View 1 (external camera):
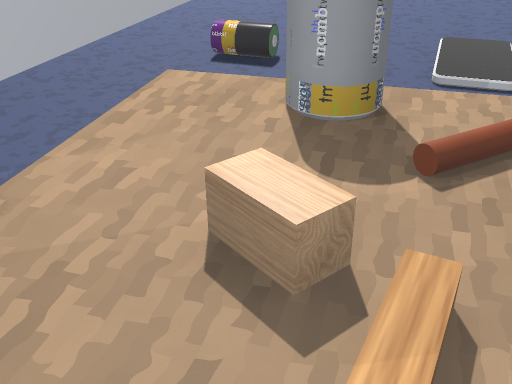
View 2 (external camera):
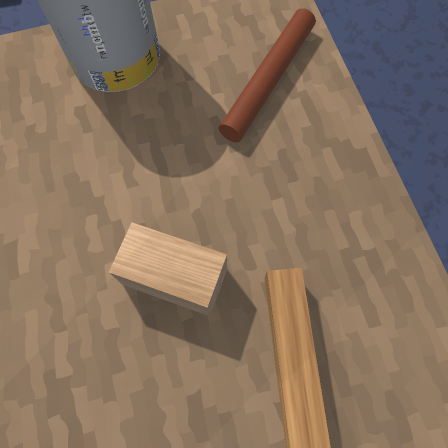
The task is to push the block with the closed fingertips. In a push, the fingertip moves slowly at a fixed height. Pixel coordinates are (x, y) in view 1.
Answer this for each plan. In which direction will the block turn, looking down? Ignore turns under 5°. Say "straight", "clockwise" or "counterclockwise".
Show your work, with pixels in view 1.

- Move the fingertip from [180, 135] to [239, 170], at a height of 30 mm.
Center of mass: [276, 214]
The line of the push goes through the center of mass.
That leaves almost no lever to turn it.
Answer: straight
